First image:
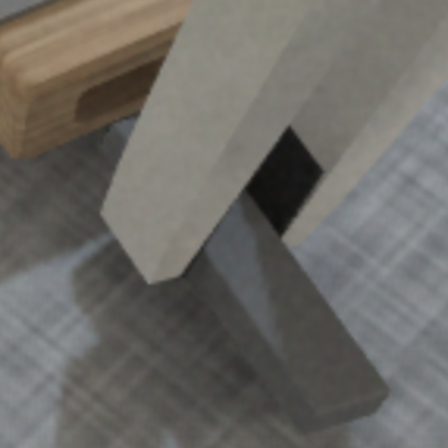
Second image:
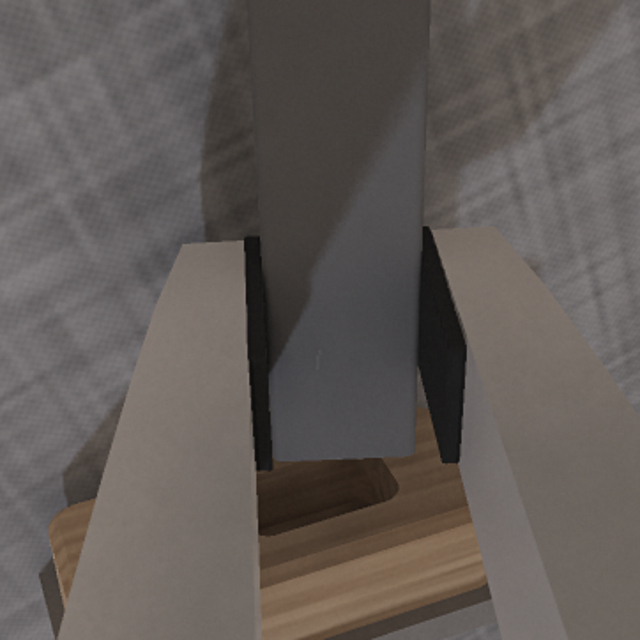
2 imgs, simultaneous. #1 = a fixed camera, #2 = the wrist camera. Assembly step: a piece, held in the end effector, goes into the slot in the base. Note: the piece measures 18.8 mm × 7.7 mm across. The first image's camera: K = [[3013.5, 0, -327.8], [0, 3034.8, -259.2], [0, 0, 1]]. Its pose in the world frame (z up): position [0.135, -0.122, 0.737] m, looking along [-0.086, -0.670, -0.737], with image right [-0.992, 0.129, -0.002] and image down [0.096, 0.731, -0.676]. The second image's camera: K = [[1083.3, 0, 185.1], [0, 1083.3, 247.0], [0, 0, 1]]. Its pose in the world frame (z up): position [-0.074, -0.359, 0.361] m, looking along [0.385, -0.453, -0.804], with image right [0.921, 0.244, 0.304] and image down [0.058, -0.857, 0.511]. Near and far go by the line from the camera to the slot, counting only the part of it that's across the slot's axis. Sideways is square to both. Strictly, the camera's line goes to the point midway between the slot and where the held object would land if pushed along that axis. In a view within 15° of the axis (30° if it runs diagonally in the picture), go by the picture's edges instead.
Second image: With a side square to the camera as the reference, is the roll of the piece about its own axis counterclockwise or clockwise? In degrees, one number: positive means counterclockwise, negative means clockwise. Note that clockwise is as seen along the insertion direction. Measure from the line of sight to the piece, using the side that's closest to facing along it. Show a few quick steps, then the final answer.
Across its tip, its midline runs from (278, 446) to (406, 440)
Square to the camera, that would run from (278, 442) to (406, 444)
So it's rolled about 5° counterclockwise
Final answer: +5
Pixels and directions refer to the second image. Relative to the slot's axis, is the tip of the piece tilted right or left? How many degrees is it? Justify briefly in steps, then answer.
Tip at (341, 443)
50 mm back along its center line: (337, 106)
If it were straight, that would be at (344, 112)
The difference has a component of 6.8 px left
At about 9.14 px/mm, that's 6.8 / 9.14 = 0.7 mm
Its tail end leans asin(0.7 / 50) = 1° that way, so its tip points right
Final answer: 1° right
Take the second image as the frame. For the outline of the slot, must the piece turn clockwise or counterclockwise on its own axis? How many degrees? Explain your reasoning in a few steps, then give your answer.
Across its tip, its midline runs from (278, 446) to (406, 440)
Matched to the slot, that would run from (282, 460) to (399, 426)
So it's rolled about 19° clockwise
Final answer: 19° counterclockwise
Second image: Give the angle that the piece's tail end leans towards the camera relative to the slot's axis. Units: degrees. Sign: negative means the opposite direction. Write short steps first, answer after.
If it were straight, the piece would be seen about 46° from end-on
It's seen about 48° from end-on
Its tail end leans 48 - 46 = 2° farther from the camera, so its tip points closer to the camera
Final answer: -2
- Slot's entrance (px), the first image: (125, 88)
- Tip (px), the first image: (141, 125)
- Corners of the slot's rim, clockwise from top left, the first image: (78, 92), (178, 49), (171, 85), (72, 128)
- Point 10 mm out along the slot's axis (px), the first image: (153, 127)
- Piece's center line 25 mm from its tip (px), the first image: (214, 227)
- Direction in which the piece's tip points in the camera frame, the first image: [-0.45, -0.68, 0.58]
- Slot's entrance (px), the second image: (314, 489)
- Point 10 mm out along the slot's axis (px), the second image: (314, 437)
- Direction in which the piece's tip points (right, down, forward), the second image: [0.09, 0.85, 0.53]
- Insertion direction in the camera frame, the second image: [0.07, 0.83, 0.56]
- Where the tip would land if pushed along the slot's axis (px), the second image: (341, 495)
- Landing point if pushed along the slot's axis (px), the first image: (113, 87)
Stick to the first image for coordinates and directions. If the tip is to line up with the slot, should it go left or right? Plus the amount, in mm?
1.6 mm right
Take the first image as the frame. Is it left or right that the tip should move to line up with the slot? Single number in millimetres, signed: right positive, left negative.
+1.6
